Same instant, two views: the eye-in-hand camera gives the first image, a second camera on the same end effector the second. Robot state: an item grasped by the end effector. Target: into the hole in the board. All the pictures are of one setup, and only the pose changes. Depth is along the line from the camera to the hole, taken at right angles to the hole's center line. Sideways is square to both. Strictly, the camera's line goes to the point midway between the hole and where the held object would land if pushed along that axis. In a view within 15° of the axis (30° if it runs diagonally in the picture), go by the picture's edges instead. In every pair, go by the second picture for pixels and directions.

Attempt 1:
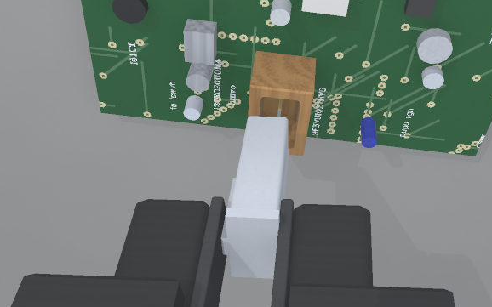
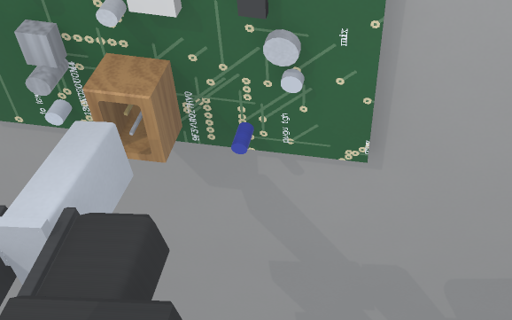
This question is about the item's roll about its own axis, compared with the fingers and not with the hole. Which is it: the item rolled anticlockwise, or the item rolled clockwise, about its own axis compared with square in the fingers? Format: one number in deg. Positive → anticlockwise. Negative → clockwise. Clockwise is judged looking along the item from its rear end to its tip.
-1
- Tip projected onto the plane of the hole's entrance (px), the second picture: [118, 126]
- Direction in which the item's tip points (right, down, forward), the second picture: [0.04, -0.62, 0.79]

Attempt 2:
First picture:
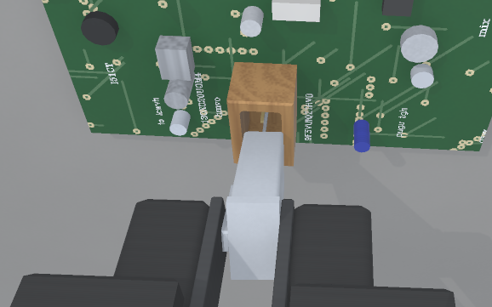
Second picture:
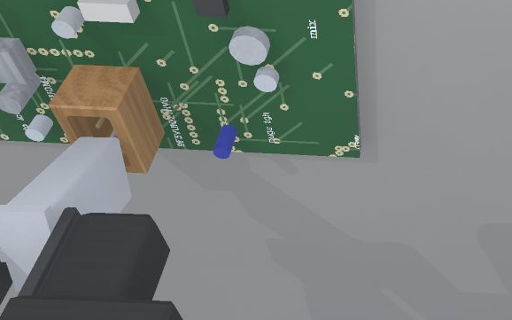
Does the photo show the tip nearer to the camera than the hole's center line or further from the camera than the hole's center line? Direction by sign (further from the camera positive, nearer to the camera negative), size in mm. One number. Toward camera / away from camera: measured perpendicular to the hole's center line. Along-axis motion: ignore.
4
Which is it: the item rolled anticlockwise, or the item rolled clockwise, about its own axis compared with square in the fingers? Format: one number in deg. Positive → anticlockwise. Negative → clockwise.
0
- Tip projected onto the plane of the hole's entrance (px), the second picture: [111, 157]
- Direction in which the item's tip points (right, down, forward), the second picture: [0.00, -0.42, 0.91]

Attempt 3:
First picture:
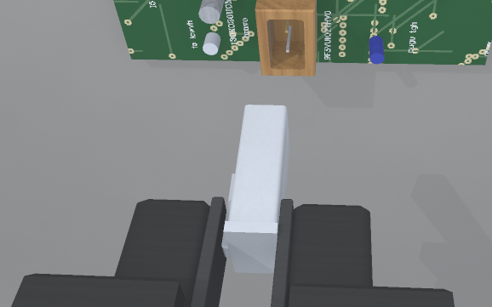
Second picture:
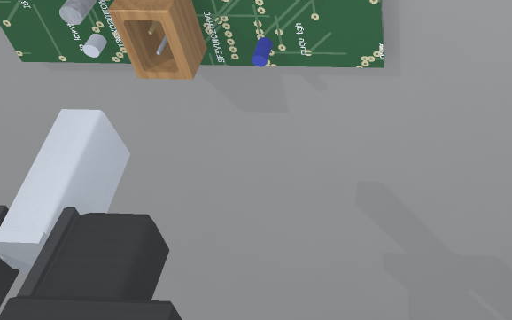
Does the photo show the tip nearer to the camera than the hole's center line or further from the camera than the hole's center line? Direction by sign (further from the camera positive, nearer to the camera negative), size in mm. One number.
1
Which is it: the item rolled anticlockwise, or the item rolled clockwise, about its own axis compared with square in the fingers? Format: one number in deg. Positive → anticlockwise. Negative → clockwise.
0
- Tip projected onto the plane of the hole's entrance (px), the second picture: [144, 48]
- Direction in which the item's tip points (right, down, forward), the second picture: [0.05, -0.78, 0.62]

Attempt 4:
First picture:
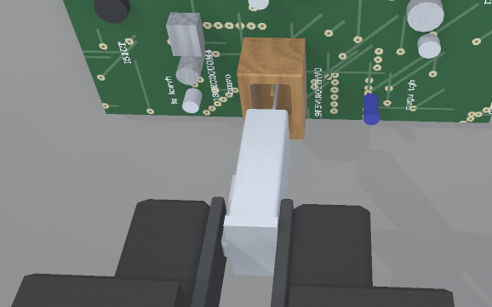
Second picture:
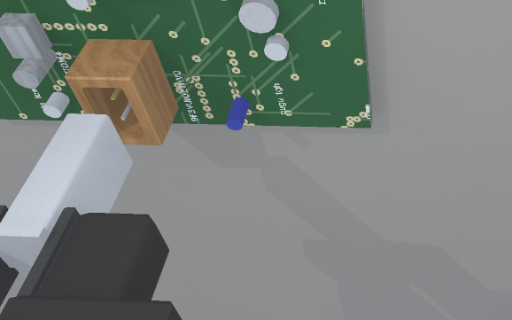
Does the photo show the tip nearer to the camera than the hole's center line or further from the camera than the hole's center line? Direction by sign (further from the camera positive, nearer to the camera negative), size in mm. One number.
0
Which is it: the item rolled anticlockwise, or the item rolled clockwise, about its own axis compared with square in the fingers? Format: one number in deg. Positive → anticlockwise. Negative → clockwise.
0
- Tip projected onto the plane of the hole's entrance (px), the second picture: [115, 114]
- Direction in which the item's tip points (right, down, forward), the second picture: [0.05, -0.72, 0.69]

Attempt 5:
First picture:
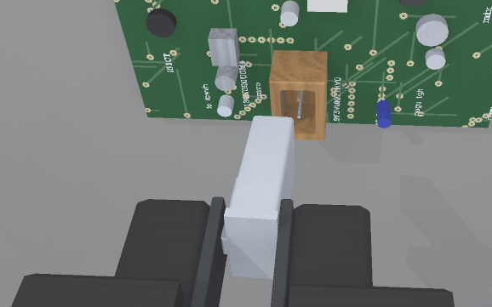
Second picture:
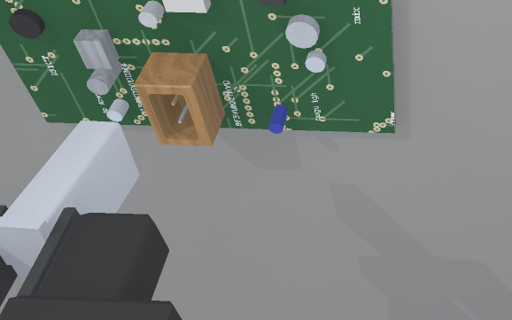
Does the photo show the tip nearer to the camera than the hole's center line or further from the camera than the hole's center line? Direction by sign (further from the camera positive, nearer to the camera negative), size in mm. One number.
-7
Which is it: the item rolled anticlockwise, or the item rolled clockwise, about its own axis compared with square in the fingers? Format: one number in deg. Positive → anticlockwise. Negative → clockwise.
0
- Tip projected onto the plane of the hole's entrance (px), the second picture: [147, 84]
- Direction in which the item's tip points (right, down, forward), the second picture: [0.09, -0.62, 0.78]
